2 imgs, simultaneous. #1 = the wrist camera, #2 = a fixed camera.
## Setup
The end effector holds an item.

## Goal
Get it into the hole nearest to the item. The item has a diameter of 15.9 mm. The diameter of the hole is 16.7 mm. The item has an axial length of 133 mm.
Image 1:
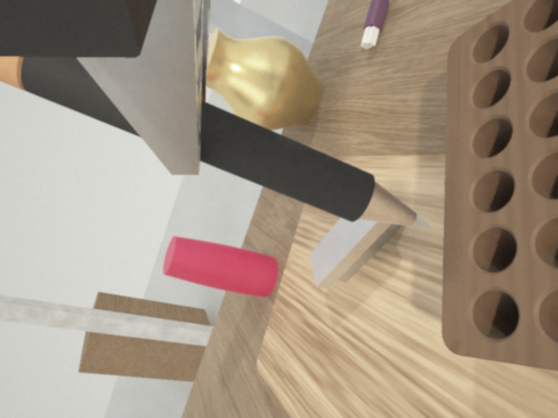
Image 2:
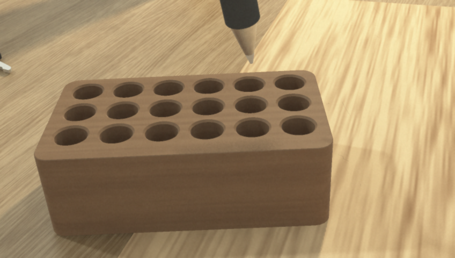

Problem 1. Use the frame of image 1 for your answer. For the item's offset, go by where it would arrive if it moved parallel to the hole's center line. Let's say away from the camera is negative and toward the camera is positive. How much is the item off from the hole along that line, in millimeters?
+2.0 mm

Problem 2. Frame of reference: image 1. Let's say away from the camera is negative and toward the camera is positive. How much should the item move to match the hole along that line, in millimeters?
-2.0 mm

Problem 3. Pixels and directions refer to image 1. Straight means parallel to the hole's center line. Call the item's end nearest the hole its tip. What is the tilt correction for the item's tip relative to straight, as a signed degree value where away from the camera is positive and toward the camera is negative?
+14°

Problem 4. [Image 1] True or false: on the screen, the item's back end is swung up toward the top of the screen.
True

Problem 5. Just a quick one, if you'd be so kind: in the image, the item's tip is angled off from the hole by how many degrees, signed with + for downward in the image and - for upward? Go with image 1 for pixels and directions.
+3°

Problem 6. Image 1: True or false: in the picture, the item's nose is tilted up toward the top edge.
False
